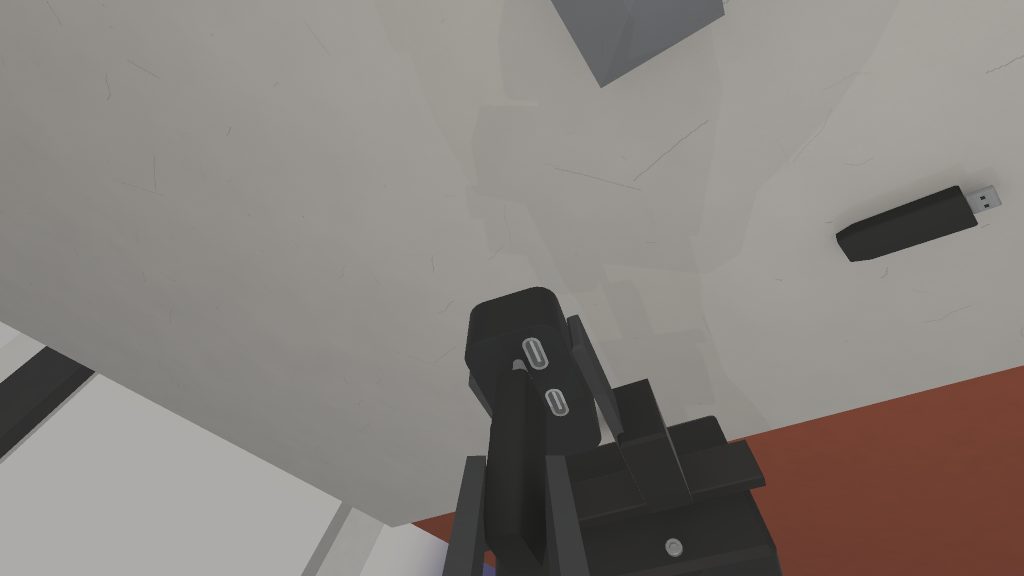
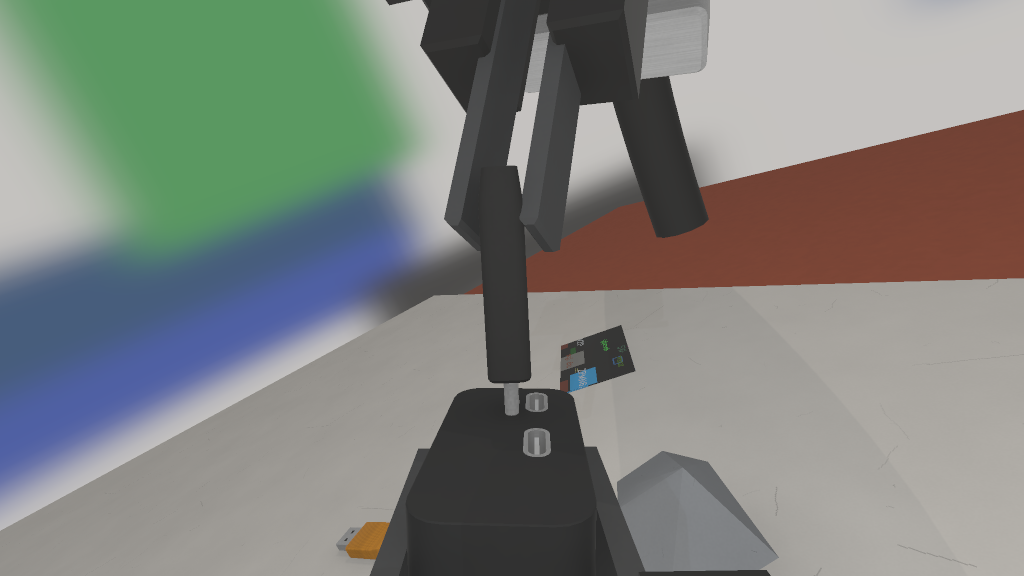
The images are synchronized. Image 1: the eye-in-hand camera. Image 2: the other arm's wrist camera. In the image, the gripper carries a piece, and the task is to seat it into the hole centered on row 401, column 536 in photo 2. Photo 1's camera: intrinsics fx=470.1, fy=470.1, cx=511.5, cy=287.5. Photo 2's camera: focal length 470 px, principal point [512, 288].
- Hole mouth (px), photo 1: [535, 353]
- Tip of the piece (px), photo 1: [522, 371]
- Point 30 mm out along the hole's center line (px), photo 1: [541, 463]
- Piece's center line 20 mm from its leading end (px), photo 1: [519, 439]
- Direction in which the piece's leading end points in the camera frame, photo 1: [0.05, -0.54, 0.84]
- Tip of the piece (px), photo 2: [512, 408]
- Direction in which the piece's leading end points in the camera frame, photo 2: [0.05, 0.99, 0.11]
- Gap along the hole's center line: 0.0 cm
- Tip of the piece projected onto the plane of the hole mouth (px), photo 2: [512, 409]
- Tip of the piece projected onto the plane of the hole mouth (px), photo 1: [522, 370]
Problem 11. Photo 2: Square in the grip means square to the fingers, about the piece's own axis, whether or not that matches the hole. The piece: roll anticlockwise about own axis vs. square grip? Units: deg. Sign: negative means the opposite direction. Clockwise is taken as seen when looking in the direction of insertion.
+21
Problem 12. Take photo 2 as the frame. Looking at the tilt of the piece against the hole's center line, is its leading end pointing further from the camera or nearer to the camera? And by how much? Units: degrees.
1 deg nearer
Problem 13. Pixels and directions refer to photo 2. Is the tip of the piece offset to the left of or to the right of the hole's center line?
Left
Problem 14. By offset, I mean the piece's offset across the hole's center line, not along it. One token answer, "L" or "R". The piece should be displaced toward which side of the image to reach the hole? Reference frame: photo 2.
R
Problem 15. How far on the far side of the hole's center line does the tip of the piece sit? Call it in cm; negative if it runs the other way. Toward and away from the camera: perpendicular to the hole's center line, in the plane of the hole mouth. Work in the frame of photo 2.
-0.4
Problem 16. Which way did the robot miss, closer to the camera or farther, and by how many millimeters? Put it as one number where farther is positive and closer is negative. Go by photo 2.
-4 mm
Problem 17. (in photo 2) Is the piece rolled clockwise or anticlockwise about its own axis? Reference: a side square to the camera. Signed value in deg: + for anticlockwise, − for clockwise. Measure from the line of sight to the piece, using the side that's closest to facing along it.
-2
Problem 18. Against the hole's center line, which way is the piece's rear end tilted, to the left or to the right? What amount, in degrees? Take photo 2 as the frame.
3 deg left
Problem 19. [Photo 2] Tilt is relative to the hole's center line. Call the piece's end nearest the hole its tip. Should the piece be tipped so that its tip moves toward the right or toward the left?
Its tip should move toward the left.
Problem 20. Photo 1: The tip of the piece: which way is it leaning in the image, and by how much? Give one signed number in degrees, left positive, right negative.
-3°
